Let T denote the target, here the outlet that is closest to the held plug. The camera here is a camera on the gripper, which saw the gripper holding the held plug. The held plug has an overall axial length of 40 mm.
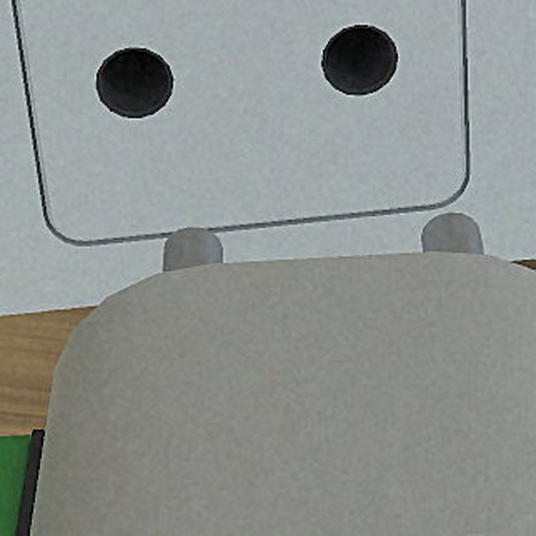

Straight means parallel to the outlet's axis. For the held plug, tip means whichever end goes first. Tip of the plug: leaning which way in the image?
Right
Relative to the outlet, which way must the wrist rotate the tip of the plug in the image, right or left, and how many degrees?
Left, 5.7 degrees
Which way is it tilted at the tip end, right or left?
right
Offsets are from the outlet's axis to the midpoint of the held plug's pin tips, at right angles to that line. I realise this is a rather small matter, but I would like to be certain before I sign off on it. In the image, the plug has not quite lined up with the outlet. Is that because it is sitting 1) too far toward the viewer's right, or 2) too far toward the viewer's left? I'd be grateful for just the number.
1
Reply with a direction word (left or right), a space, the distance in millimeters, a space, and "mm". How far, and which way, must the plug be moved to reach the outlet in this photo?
left 3.1 mm
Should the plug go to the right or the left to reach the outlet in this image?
The left
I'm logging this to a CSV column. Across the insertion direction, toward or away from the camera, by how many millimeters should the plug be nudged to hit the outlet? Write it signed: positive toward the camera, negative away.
5.7
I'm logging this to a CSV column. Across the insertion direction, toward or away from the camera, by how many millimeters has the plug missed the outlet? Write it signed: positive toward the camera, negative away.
-5.7
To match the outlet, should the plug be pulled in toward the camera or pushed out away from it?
Pulled in
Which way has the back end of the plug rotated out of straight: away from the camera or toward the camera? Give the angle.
Away from the camera, 8.6°
